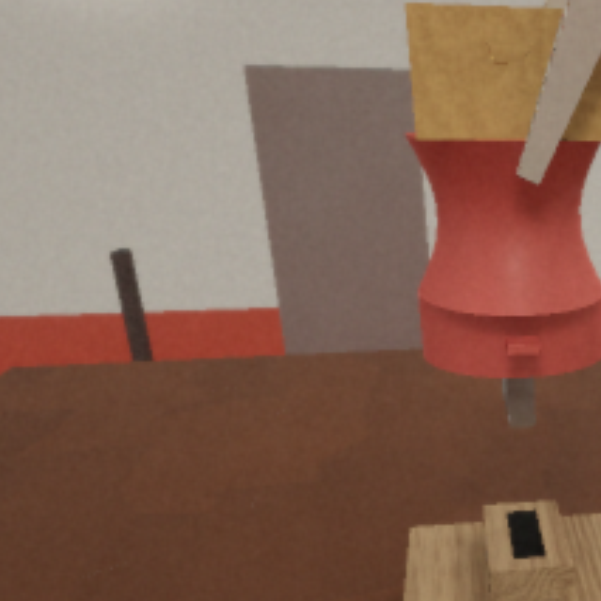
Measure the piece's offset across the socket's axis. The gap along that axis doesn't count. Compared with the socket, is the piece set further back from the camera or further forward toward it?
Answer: Further back
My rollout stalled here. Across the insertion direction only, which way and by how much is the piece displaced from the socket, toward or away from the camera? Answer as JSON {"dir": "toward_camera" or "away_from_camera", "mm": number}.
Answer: {"dir": "away_from_camera", "mm": 6}
